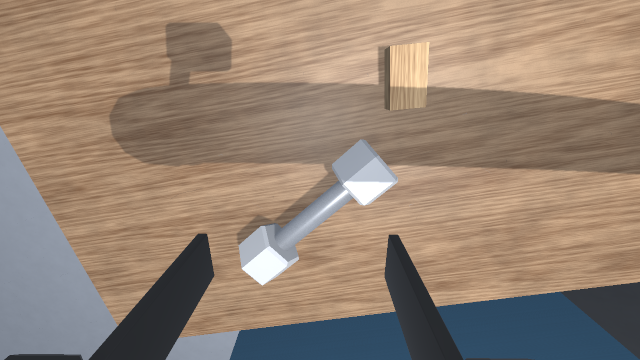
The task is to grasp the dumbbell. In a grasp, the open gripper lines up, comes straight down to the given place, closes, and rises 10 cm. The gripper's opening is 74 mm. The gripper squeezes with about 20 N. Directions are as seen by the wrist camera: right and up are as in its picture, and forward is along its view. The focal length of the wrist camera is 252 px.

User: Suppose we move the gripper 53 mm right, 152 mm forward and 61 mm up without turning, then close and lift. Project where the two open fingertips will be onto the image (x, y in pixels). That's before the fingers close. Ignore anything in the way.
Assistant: (327, 151) and (399, 151)

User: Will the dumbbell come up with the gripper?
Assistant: No.

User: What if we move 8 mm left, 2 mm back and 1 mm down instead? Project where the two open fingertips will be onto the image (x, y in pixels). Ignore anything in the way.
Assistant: (190, 258) and (369, 259)

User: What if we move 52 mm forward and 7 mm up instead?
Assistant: (247, 219) and (364, 220)
